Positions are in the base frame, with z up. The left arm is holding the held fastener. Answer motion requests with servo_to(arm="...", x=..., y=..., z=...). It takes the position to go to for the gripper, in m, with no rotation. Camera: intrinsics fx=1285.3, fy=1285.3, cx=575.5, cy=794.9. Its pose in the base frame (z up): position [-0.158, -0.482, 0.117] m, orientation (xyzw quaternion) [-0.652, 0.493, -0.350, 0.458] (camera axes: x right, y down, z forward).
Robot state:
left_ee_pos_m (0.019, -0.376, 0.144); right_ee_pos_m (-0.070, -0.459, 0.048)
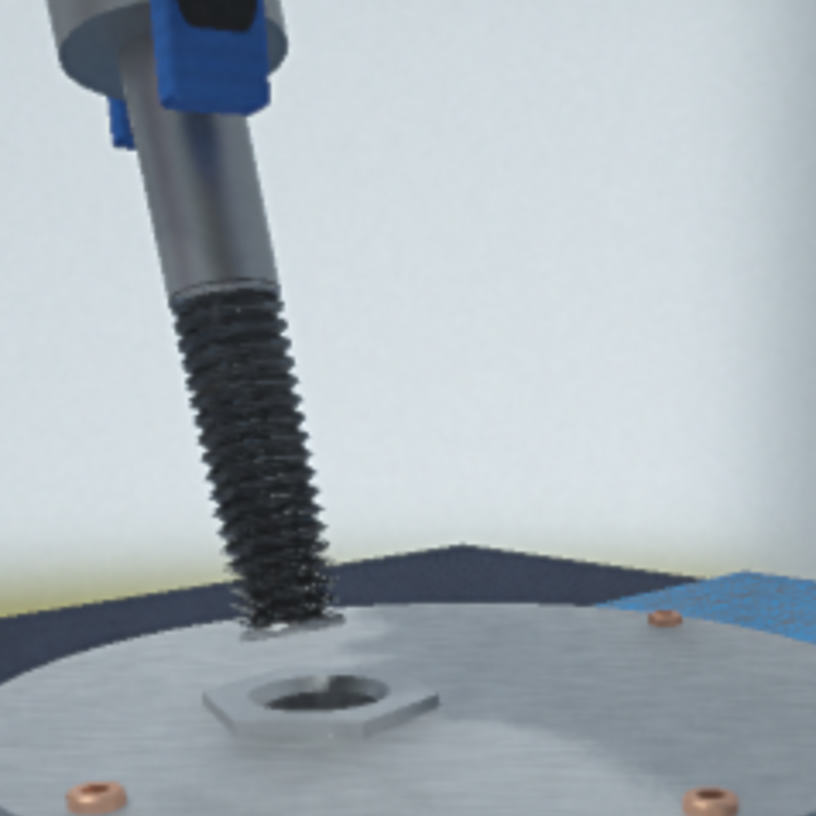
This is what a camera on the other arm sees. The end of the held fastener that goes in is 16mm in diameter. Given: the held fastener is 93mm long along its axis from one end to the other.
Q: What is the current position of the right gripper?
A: (-0.070, -0.459, 0.048)
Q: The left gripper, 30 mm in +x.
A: servo_to(arm="left", x=0.049, y=-0.376, z=0.144)
